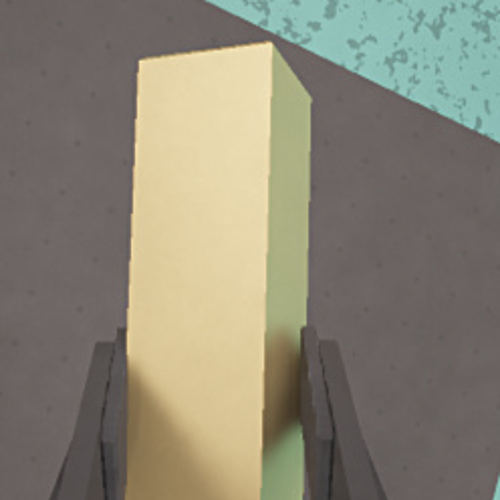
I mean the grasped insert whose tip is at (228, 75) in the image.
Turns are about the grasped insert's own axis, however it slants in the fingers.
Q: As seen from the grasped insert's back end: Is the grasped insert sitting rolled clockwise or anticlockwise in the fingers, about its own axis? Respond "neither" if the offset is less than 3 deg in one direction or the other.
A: anticlockwise

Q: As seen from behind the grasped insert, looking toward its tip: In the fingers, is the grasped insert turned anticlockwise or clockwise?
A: anticlockwise

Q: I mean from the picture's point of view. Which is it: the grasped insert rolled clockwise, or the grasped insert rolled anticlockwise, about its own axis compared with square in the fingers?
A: anticlockwise

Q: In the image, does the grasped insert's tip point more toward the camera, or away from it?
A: away
